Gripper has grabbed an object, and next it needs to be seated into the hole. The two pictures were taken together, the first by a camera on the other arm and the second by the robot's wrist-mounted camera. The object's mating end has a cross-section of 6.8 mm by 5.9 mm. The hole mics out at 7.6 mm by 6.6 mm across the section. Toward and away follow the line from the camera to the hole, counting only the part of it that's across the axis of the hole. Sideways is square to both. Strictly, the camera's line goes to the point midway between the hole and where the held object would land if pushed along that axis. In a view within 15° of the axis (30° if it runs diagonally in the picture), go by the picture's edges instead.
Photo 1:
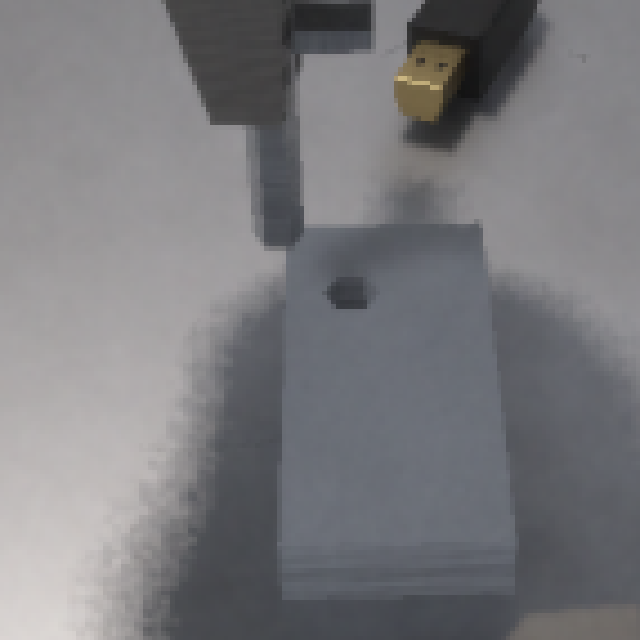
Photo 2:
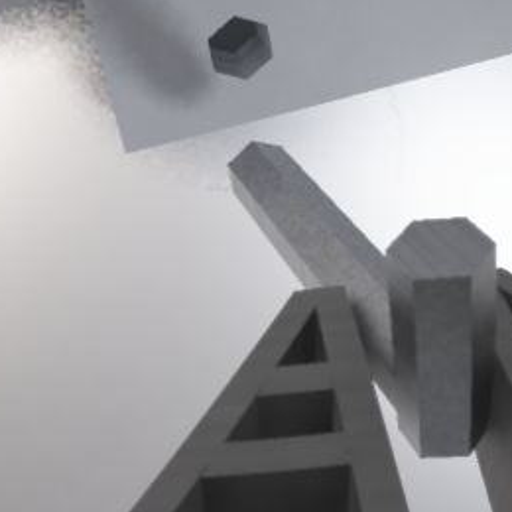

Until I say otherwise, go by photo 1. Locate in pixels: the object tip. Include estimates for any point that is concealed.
(279, 234)
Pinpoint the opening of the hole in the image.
(351, 293)
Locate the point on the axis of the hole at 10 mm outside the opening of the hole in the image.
(350, 235)
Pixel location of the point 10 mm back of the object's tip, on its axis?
(275, 182)
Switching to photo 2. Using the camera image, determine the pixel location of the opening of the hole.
(240, 48)
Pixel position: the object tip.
(255, 167)
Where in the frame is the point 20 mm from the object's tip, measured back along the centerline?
(341, 270)
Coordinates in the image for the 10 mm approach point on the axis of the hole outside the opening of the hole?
(260, 84)
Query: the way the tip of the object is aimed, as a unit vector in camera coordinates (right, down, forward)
[-0.26, -0.36, 0.90]
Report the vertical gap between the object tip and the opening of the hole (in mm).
8.9
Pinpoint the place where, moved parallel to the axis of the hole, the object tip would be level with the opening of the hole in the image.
(239, 129)
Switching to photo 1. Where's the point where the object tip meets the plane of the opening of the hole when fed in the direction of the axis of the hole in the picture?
(281, 285)
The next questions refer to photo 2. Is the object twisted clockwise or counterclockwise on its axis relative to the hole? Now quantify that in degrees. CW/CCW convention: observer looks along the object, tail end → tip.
0 deg
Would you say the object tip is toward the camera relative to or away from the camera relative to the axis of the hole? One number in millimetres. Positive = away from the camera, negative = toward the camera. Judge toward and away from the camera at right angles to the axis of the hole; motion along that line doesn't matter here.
8.8
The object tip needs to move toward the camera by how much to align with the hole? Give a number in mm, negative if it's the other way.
8.8
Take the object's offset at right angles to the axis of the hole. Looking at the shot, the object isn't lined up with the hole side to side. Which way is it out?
Left
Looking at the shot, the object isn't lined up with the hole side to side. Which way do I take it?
Right
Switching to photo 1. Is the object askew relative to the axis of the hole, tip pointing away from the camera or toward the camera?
away
